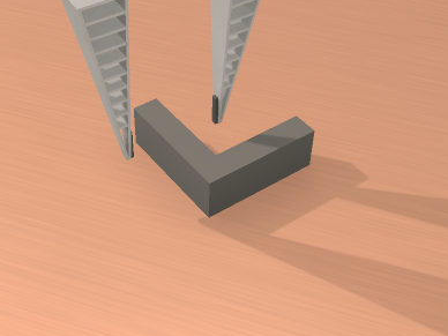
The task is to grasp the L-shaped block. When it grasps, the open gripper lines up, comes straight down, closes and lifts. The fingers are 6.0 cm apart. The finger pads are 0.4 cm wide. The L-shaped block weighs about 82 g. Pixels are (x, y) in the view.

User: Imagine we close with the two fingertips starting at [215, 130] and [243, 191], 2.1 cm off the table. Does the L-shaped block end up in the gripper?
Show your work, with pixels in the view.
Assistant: Way in: clear.
The fingers overlap it by 1.0 cm from their tips.
Width at the pads: 2.0 cm
Once gripped, the pads press on it about 20° from head-on.
Weight: about 82 g
Center of mass: [217, 157], 2.1 cm horizontally from the middle of where it's gripped
The pads can hold that.
Answer: Yes.
